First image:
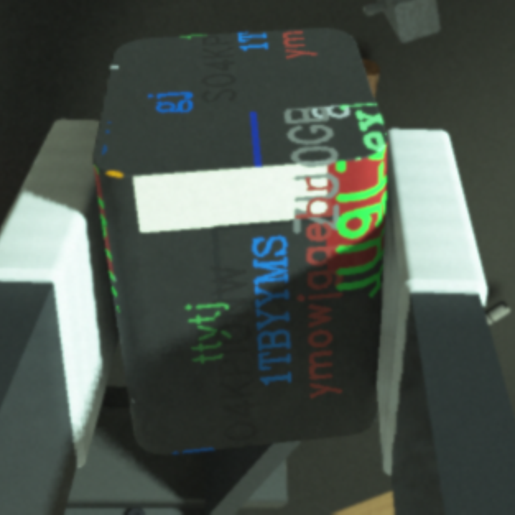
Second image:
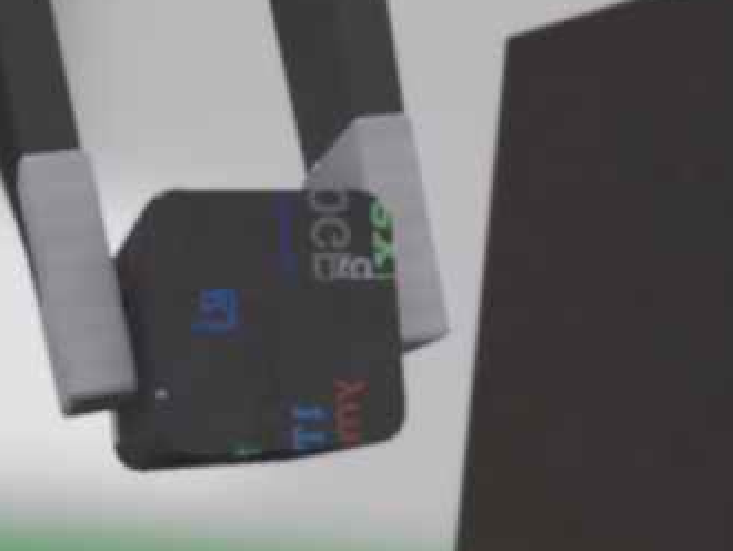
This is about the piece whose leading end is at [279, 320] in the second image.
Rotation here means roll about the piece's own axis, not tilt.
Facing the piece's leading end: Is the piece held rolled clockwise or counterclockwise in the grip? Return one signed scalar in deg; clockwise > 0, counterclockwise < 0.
6
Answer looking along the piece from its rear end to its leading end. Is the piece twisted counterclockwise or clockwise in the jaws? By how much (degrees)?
6 degrees counterclockwise
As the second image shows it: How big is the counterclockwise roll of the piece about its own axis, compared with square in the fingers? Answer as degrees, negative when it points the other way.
-6
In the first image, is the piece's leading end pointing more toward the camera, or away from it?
Away
